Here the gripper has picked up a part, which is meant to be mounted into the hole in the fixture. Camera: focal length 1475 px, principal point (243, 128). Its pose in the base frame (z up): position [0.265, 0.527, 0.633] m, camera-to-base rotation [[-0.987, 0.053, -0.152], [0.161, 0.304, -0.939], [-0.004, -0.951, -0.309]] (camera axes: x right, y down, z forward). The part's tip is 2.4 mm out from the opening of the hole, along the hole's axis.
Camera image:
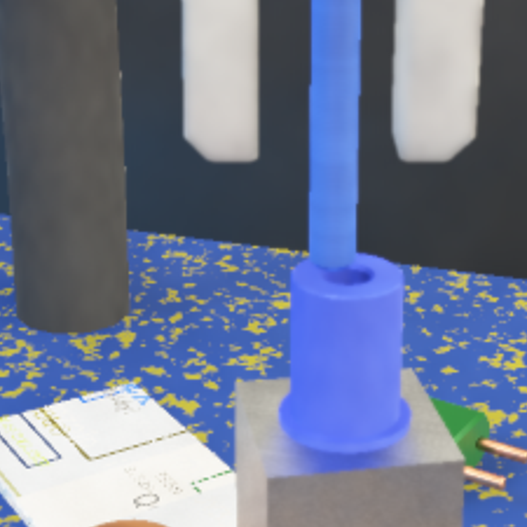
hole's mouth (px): (347, 273)
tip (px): (332, 264)
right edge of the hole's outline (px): (370, 274)
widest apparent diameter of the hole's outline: 47 px
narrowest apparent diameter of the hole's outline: 19 px
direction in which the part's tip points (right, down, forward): [0.00, 0.95, 0.31]
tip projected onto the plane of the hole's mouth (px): (331, 277)

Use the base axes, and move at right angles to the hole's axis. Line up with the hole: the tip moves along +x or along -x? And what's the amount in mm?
-x, 3.0 mm

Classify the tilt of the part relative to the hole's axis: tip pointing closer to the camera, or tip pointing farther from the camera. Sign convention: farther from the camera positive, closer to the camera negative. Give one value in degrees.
0

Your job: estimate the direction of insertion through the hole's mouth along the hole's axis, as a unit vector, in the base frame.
[0.00, 0.00, -1.00]

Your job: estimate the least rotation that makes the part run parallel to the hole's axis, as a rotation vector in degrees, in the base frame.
[0, 0, 0]
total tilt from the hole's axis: 0°
